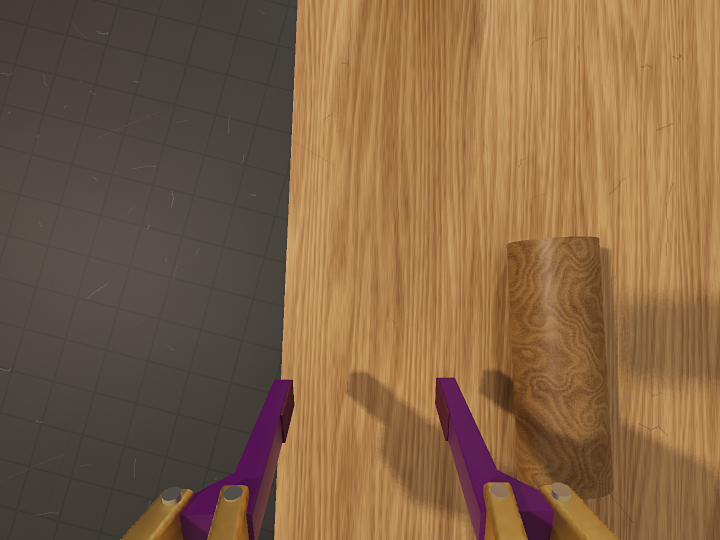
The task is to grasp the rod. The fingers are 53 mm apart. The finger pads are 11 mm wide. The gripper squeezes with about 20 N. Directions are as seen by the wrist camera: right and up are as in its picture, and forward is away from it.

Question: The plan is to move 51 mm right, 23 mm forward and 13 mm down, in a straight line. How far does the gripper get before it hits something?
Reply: About 37 mm
